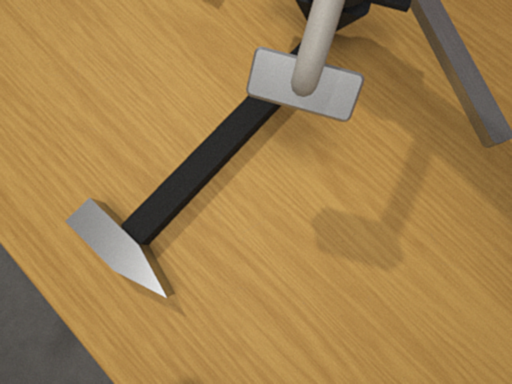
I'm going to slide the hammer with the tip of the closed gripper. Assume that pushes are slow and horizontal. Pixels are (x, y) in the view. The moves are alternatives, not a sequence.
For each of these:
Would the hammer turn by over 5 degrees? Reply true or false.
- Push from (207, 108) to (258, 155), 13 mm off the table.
true
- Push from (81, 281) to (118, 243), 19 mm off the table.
false
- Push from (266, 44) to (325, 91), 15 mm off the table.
true
